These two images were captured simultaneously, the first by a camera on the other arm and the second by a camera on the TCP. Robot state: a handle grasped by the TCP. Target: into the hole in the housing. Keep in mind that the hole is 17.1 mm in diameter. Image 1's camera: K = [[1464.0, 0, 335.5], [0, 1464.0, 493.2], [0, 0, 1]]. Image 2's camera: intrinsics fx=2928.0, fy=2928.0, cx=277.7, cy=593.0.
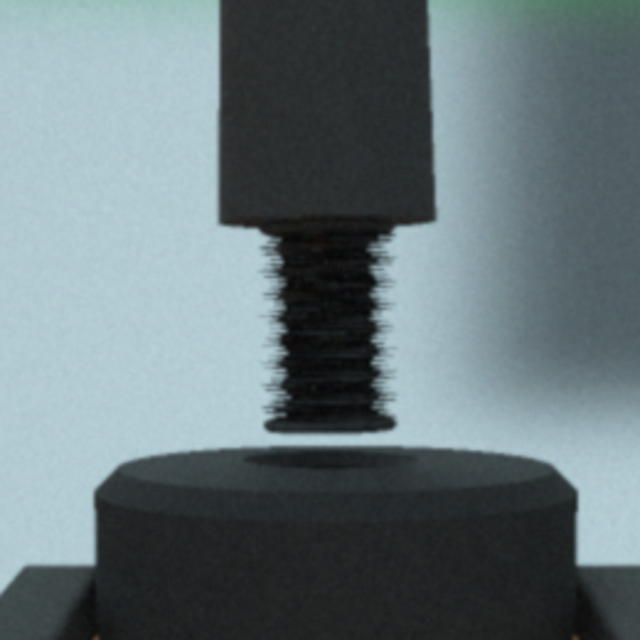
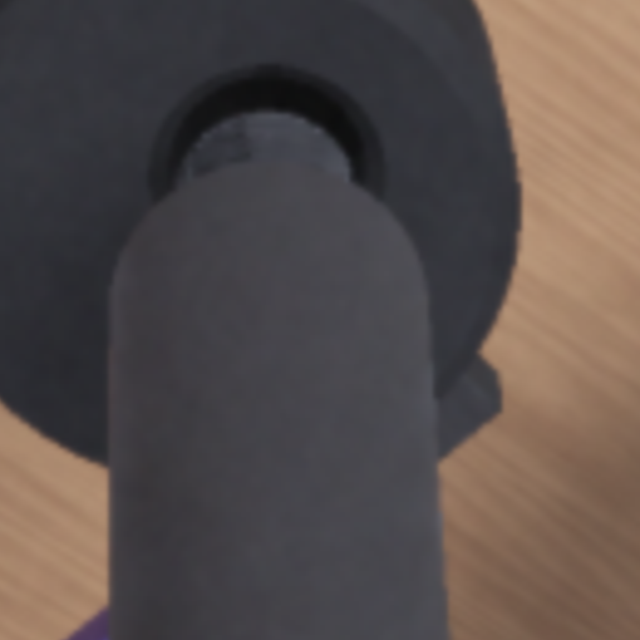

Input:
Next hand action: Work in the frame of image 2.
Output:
It's lined up and straight, so guide it straight in.
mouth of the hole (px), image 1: [329, 458]
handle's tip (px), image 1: [330, 430]
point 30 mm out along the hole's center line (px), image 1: [329, 192]
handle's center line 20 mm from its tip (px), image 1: [327, 253]
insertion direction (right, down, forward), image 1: [0.00, 0.99, 0.13]
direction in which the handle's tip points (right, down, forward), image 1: [0.01, 0.99, 0.11]
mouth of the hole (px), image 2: [267, 177]
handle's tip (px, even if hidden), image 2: [265, 195]
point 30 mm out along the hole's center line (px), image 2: [272, 332]
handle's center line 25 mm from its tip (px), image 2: [269, 319]
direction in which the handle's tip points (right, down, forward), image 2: [-0.01, -0.50, 0.87]
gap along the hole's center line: 3.3 mm
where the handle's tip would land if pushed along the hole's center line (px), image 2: [265, 180]
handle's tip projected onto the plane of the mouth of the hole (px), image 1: [330, 459]

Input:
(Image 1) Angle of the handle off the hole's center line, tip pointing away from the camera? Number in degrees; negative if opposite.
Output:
-0.8
